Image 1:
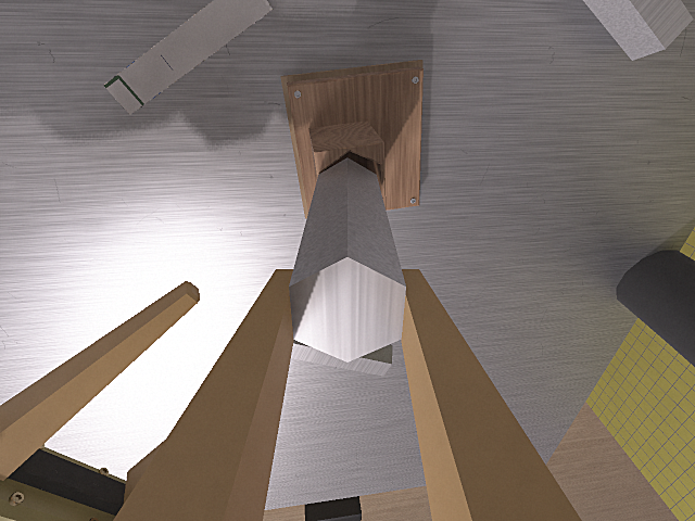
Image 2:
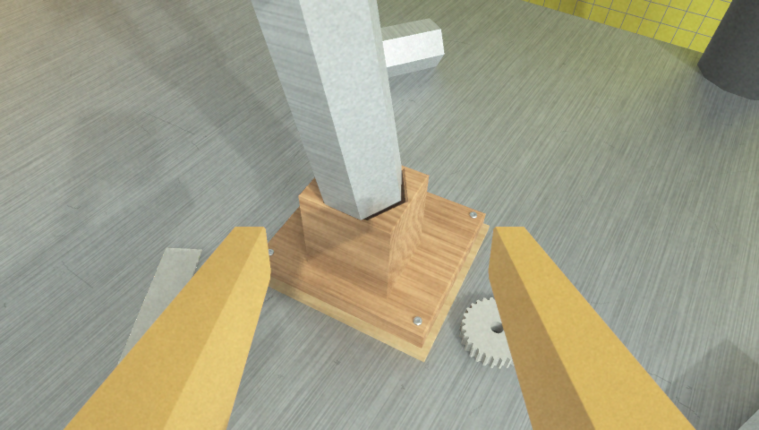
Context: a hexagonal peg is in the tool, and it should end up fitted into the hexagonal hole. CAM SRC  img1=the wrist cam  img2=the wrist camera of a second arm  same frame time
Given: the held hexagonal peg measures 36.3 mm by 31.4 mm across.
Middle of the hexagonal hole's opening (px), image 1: (352, 185)
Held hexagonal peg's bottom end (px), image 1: (347, 190)
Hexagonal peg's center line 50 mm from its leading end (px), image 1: (347, 226)
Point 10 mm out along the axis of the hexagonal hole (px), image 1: (355, 192)
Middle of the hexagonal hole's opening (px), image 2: (365, 184)
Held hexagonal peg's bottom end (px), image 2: (363, 185)
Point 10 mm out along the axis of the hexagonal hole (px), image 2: (365, 167)
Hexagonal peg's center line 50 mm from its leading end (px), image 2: (339, 89)
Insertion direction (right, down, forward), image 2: [-0.02, 0.66, 0.75]
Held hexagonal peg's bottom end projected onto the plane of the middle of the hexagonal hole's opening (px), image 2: (363, 190)
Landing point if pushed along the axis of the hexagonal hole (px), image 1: (346, 188)
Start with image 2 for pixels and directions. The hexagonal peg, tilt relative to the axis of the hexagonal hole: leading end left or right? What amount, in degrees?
Right, 9°
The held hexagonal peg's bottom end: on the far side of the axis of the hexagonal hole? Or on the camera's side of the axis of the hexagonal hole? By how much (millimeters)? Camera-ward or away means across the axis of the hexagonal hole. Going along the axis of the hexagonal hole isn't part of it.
Camera's side, 3.6 mm
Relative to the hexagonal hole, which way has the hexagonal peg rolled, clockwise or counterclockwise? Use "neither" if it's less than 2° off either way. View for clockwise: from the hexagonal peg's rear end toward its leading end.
Clockwise
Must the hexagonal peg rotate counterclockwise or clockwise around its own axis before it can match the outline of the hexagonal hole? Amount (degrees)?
Counterclockwise, 5°
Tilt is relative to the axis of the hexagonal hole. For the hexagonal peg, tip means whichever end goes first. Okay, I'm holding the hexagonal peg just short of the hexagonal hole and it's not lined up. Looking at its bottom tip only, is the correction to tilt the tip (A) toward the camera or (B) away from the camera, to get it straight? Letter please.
A
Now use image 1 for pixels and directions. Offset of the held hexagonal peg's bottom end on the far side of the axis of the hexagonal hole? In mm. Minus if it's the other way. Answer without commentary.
0.3
